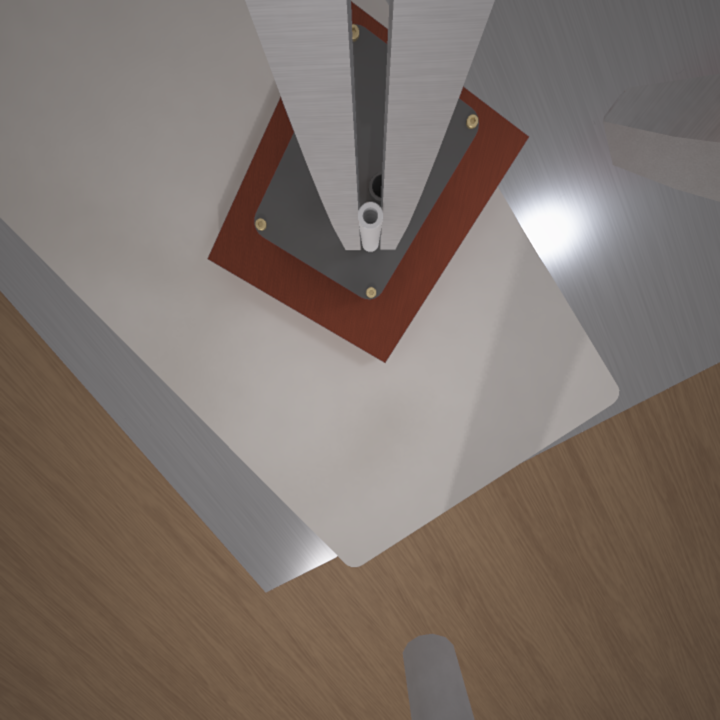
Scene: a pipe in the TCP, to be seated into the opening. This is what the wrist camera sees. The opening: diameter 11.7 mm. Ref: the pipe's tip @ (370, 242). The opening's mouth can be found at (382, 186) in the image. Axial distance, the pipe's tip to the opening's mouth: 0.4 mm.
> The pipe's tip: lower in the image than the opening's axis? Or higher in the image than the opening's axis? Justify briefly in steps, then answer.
Leading end at (370, 242), opening at (382, 186)
Gap along the axis ≈ 0.4 mm
Pushed straight in, it lands at (370, 243)
Its miss has a component of 56.9 px toward the bottom of the picture
Scale that way ≈ 1.96 px/mm
Offset = 56.9 / 1.96 = 29.0 mm
Final answer: lower

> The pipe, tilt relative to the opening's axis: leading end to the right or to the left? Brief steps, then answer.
Leading end at (370, 242)
50 mm back along its center line: (370, 221)
If it were straight, that would be at (376, 221)
The difference has a component of 5.7 px to the left
At about 2.53 px/mm, that's 5.7 / 2.53 = 2.3 mm
Its upper end leans asin(2.3 / 50) = 3° that way, so its leading end points to the right
Final answer: right

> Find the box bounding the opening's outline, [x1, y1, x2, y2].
[371, 174, 393, 197]

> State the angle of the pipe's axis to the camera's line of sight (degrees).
9 degrees

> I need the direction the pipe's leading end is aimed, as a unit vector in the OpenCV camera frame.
[0.04, -0.23, 0.97]

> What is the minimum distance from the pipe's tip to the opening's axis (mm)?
29.7 mm
